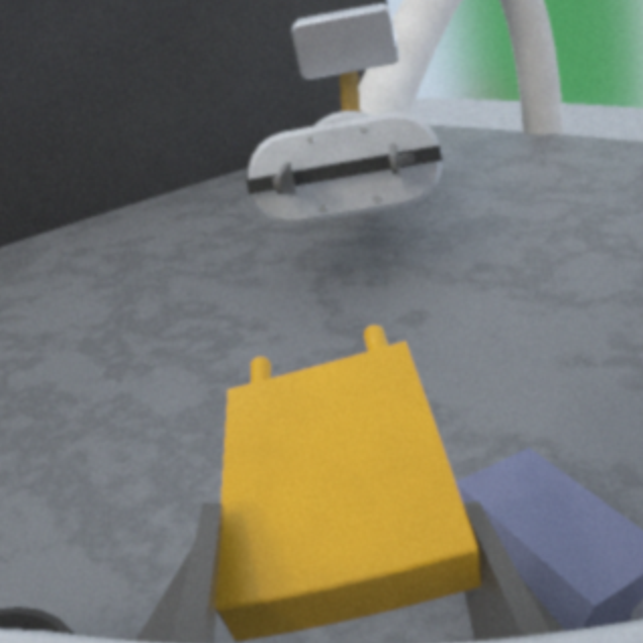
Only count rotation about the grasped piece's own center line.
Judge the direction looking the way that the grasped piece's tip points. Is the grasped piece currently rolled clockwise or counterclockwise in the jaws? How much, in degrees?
Counterclockwise, 18°
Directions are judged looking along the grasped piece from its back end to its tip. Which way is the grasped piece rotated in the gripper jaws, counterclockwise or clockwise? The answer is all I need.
Counterclockwise
